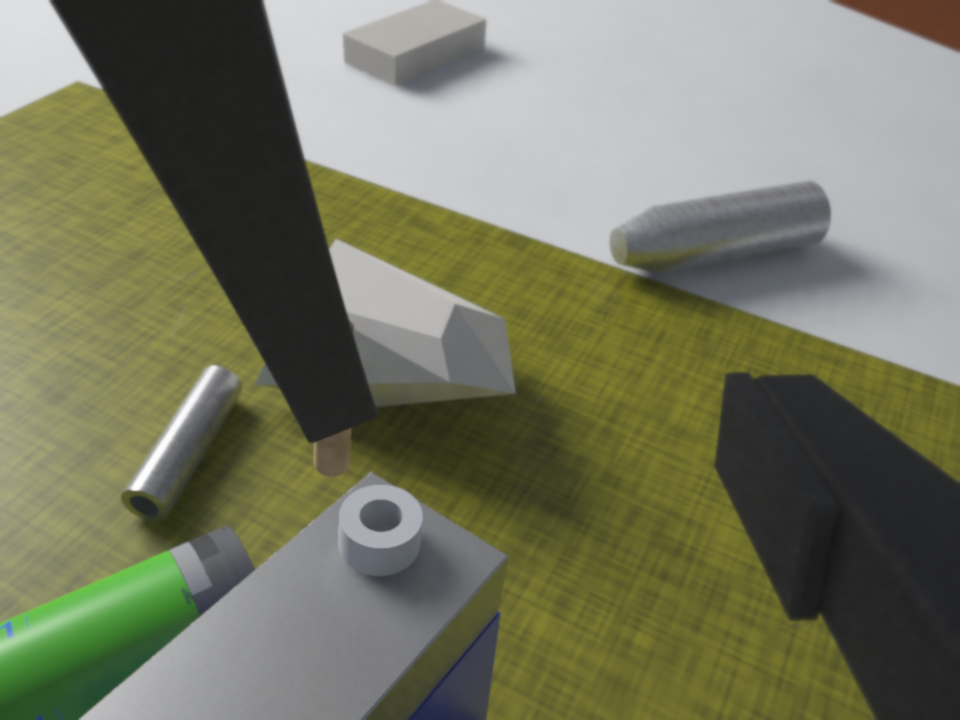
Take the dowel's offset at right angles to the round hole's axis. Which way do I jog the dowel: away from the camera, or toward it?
away
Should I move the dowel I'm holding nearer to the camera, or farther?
I should move it farther.
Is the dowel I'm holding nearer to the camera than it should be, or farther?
It's nearer than it should be.
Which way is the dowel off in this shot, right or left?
It's off to the left.
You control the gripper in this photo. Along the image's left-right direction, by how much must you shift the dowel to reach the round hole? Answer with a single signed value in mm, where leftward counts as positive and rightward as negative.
-8.7 mm
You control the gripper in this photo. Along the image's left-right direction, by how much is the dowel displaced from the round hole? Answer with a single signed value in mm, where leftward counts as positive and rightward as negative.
+8.7 mm
